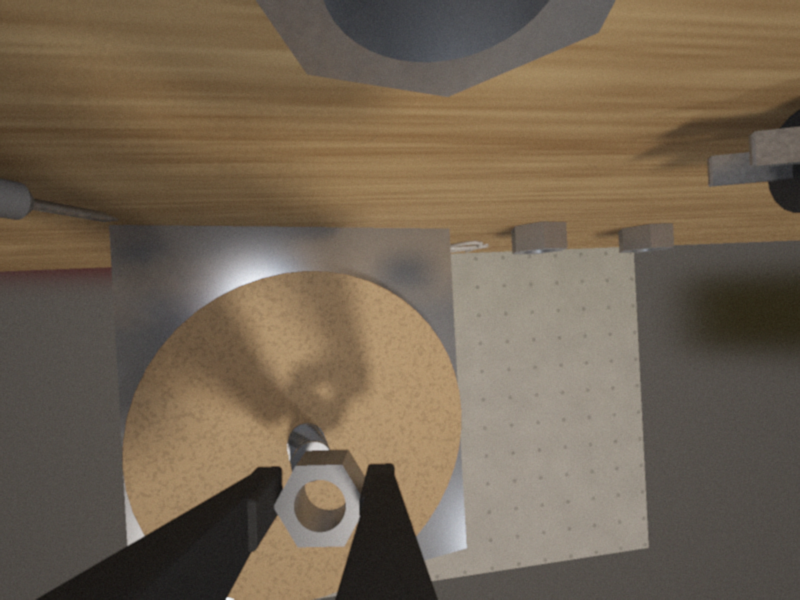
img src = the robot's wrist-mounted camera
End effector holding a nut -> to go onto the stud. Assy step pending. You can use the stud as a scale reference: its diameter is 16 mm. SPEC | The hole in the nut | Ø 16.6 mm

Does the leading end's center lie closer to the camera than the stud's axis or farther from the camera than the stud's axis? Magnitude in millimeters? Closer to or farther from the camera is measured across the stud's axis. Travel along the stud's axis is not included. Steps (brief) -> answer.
Leading end at [328, 486], stud at [312, 461]
Gap along the axis ≈ 11.6 mm
Pushed straight on, it lands at [324, 472]
Its miss has a component of 14.9 px farther from the camera
Scale that way ≈ 2.56 px/mm
Offset = 14.9 / 2.56 = 5.8 mm
Answer: 5.8 mm farther

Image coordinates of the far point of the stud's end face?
[317, 479]

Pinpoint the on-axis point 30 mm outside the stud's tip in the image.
[322, 499]

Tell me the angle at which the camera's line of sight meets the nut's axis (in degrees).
27
